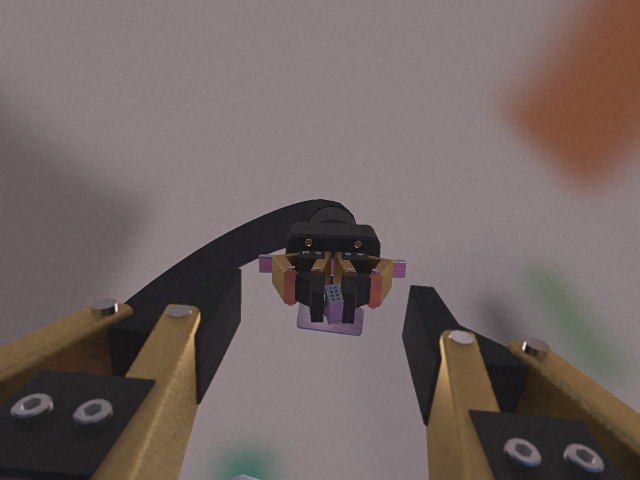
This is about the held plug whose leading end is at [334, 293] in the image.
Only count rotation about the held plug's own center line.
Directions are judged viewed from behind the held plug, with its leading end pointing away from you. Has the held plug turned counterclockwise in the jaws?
No
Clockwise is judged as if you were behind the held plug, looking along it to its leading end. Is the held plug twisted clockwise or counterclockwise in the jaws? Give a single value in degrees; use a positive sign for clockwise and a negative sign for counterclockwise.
12
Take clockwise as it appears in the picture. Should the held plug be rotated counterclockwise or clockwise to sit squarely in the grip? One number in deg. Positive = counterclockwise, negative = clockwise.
-12
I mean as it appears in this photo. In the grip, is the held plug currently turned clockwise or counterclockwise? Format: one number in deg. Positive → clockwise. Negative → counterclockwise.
-12
